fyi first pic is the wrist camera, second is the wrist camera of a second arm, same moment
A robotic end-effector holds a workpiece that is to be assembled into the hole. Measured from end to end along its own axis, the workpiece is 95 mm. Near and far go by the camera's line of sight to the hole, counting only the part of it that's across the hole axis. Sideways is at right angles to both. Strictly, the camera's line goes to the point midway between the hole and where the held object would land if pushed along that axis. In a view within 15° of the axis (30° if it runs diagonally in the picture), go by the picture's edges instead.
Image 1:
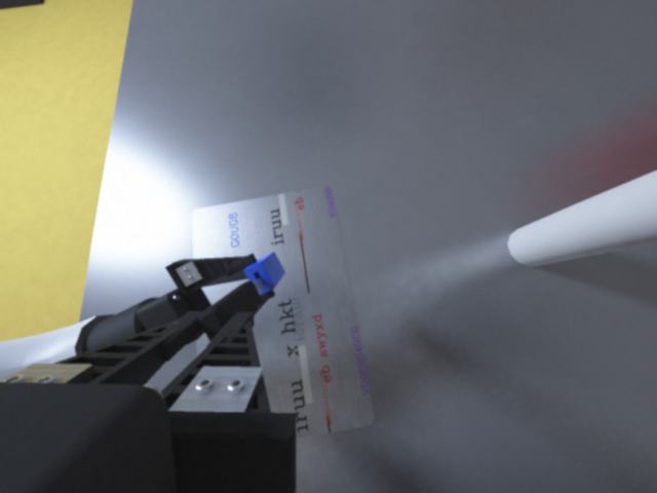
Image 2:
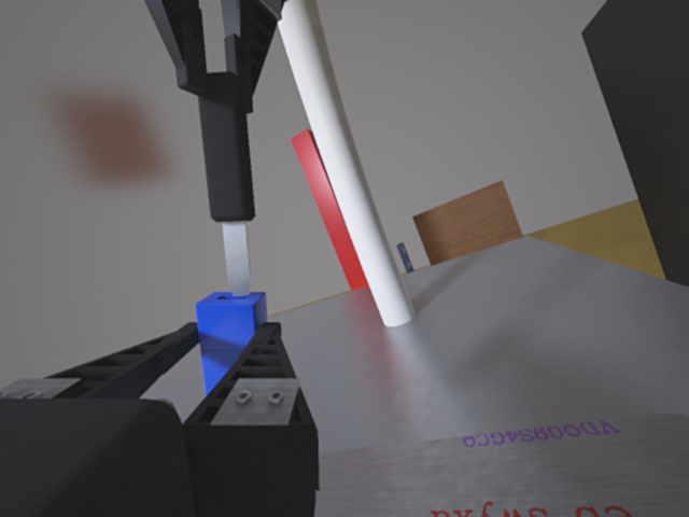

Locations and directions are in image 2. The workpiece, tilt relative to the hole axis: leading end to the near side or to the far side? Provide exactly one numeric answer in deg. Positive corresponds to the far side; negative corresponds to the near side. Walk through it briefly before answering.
If it were straight, the workpiece would be seen about 72° from end-on
It's seen about 78° from end-on
Its tail end leans 78 - 72 = 6° to the far side, so its leading end points to the near side
=> -6
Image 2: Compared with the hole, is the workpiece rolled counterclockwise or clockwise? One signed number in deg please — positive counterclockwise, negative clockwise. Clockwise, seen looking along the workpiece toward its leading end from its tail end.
-1
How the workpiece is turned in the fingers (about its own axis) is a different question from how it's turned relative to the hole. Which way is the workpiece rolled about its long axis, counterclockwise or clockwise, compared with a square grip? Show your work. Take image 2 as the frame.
Across its leading end, its midline runs from (233, 296) to (249, 295)
Square in the fingers, that would run from (235, 295) to (246, 296)
So it's rolled about 27° counterclockwise
=> counterclockwise
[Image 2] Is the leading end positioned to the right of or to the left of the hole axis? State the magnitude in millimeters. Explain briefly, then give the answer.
Leading end at (241, 295), hole at (232, 297)
Gap along the axis ≈ 0.4 mm
Pushed straight in, it lands at (241, 296)
Its miss has a component of 8.5 px right
Scale that way ≈ 2.37 px/mm
Offset = 8.5 / 2.37 = 3.6 mm
=> 3.6 mm right
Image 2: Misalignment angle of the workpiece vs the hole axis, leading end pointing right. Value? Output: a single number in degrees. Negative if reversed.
+1
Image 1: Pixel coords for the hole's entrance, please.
(259, 279)
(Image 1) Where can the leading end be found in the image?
(262, 282)
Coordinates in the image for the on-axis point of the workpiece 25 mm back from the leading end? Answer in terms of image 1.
(254, 289)
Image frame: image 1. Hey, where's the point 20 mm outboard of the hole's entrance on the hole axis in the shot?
(251, 287)
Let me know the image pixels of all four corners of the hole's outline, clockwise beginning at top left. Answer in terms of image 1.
(253, 273), (257, 271), (265, 285), (260, 287)
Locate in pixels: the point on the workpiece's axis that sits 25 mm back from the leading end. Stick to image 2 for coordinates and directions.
(236, 241)
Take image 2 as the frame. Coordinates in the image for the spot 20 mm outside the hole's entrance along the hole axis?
(229, 254)
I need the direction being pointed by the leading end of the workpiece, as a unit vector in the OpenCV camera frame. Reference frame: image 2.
[0.05, 0.99, 0.10]
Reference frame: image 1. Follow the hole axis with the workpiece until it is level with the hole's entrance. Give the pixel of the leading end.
(262, 282)
